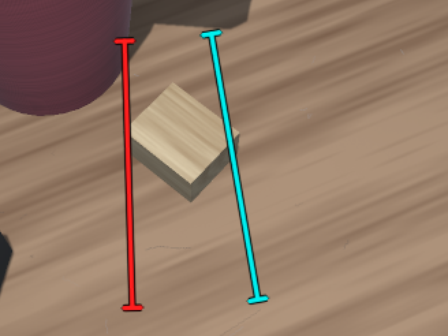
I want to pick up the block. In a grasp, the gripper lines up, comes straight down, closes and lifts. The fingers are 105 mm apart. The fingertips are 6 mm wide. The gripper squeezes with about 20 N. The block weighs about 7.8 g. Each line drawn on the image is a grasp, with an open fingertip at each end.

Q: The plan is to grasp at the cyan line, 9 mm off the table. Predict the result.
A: It slips out as the fingers close.
